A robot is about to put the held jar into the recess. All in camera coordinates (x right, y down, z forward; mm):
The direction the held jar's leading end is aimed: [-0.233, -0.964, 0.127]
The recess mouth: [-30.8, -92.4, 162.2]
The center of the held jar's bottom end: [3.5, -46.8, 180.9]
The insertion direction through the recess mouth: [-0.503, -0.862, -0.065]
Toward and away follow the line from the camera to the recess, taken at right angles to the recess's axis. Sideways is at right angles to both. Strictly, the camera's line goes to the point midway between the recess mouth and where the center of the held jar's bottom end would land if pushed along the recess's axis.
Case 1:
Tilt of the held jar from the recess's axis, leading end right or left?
right
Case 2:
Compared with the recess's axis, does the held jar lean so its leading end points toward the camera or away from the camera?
away
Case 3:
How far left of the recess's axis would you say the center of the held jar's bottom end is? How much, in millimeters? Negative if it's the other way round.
-4.6
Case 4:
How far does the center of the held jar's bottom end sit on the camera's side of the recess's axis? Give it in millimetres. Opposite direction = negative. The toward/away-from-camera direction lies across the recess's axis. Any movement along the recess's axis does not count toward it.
-15.8
